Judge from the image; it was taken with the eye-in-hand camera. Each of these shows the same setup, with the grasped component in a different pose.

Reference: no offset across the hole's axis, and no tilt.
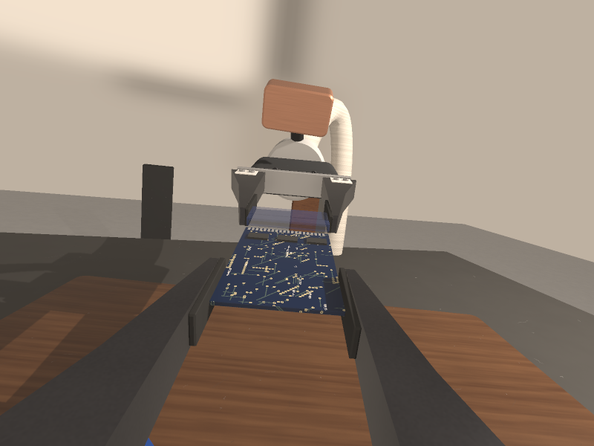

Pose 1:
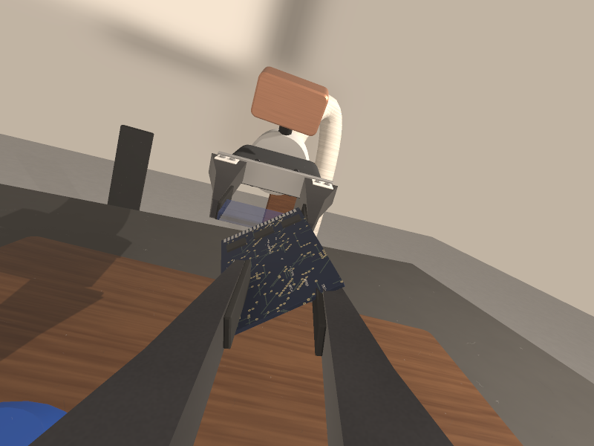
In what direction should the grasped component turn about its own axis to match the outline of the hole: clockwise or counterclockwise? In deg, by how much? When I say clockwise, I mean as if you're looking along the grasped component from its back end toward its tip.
36° clockwise
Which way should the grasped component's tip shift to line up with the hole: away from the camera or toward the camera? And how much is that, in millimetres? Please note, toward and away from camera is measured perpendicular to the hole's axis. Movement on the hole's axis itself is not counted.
2 mm away
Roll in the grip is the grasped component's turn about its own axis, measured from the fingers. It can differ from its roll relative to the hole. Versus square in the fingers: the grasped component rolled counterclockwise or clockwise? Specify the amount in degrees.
25° counterclockwise
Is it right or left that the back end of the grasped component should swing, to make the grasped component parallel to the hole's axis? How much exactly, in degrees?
12° left
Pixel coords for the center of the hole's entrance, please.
(260, 226)
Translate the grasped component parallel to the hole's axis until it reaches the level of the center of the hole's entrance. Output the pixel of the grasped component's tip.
(261, 222)
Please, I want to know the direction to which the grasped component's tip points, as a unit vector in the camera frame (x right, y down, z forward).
[-0.20, -0.39, 0.90]

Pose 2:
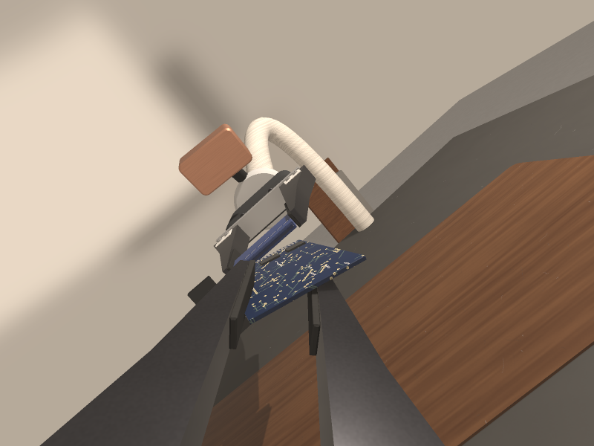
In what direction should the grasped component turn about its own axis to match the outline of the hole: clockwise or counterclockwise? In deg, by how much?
19° counterclockwise
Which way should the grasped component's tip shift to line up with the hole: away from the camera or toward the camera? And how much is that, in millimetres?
0 mm
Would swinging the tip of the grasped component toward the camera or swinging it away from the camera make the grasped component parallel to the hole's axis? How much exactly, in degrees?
12° toward
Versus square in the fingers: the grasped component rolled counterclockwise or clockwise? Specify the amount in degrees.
30° counterclockwise
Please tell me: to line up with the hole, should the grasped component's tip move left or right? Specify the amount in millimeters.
0 mm
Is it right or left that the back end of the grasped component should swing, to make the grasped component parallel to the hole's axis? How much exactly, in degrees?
12° left
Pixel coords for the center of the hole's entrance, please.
(263, 250)
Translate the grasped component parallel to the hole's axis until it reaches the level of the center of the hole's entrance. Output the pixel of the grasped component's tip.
(263, 250)
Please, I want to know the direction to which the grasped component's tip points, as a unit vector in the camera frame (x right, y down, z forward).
[-0.31, -0.03, 0.95]

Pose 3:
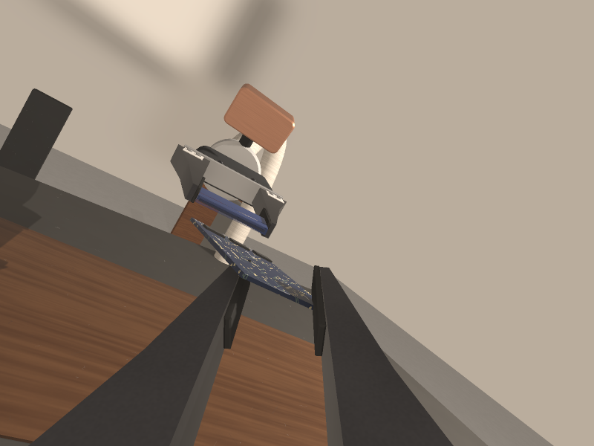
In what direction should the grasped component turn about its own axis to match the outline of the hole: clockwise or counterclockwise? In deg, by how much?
6° counterclockwise
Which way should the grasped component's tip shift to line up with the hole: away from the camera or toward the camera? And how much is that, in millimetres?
2 mm toward
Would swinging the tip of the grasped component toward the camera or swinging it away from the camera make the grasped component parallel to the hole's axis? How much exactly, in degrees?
2° toward
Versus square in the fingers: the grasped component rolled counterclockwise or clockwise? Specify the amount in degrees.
31° clockwise
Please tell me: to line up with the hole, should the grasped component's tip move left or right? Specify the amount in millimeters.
3 mm right
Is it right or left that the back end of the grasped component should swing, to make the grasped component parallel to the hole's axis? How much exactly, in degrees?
18° left
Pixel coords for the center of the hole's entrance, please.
(232, 216)
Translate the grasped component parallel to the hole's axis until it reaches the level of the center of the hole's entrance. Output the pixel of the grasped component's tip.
(228, 219)
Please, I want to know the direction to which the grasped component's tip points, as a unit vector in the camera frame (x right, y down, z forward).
[-0.49, -0.24, 0.84]

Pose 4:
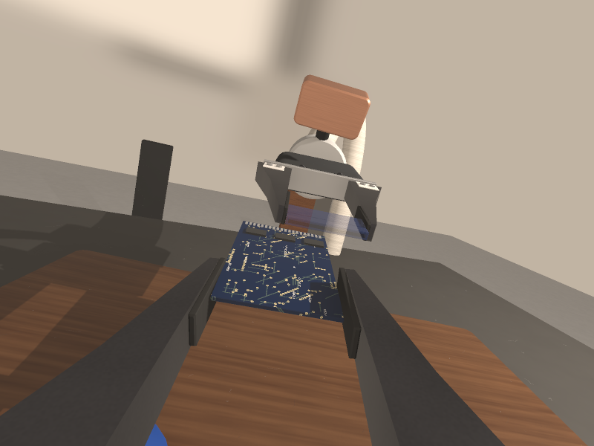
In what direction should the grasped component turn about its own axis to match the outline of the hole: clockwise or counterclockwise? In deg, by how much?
0°
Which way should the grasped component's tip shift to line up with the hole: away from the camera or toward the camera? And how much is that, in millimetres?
3 mm away
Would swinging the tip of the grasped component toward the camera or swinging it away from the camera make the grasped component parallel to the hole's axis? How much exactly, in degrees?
0°
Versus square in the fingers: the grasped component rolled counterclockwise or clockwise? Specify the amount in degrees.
7° clockwise
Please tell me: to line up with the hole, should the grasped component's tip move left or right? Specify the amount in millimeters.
23 mm right
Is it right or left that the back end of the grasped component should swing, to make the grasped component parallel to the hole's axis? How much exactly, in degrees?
2° left
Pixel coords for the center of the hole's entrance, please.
(327, 228)
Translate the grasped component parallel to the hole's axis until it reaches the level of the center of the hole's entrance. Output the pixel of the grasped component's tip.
(284, 224)
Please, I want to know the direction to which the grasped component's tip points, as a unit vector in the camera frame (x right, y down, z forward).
[-0.01, -0.34, 0.94]

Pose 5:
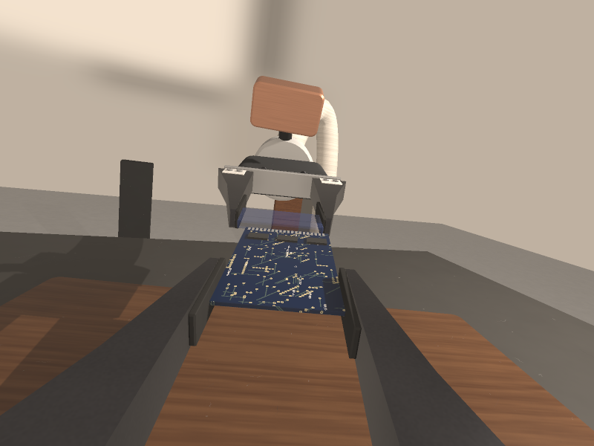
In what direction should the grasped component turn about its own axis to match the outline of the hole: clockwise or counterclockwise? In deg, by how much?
2° clockwise
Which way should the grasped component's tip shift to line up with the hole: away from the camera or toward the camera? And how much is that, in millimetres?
0 mm
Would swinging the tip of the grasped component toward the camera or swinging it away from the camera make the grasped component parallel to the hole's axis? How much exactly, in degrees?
0°
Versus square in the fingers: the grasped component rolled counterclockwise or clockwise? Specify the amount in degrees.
0°
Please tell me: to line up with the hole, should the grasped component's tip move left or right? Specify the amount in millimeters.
3 mm left
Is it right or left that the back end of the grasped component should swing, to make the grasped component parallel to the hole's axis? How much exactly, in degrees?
3° right
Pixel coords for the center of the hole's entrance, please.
(280, 228)
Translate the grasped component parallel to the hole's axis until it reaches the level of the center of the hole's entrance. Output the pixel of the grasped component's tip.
(287, 228)
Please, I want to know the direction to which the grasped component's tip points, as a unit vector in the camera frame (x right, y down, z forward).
[0.01, -0.32, 0.95]

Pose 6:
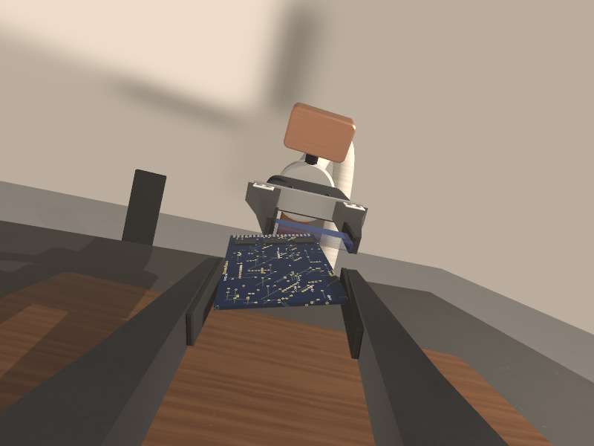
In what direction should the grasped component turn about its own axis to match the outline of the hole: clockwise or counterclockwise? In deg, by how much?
12° clockwise
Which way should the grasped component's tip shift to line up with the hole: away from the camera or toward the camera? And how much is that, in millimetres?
5 mm away
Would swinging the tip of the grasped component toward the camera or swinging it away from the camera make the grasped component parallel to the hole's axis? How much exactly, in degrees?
2° away
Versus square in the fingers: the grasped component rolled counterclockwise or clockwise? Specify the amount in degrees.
4° counterclockwise
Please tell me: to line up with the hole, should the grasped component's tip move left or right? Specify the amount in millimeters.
22 mm right
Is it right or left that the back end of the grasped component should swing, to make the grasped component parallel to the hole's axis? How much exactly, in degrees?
7° left
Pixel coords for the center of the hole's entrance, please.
(313, 240)
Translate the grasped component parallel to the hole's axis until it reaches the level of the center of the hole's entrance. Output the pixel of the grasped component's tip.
(273, 230)
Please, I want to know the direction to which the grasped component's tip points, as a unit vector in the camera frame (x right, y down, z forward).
[-0.12, -0.27, 0.95]

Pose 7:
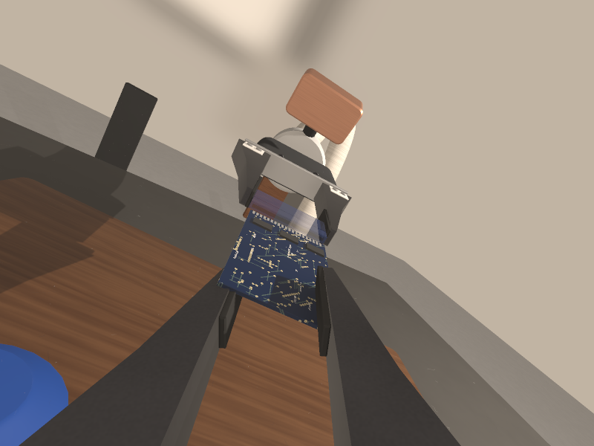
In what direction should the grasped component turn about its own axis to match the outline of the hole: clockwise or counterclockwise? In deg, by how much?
0°
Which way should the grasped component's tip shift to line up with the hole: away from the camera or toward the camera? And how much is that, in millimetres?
0 mm
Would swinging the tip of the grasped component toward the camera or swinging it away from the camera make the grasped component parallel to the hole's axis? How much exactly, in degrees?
0°
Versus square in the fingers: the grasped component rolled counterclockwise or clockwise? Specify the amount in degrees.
23° clockwise
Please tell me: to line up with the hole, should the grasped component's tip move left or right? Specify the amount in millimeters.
0 mm
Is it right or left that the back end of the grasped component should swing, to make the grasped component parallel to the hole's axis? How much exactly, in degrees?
0°
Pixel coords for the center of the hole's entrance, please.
(288, 222)
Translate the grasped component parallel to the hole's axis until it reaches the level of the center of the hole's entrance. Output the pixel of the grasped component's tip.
(288, 222)
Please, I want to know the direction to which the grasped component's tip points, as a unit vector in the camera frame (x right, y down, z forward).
[0.01, -0.36, 0.93]
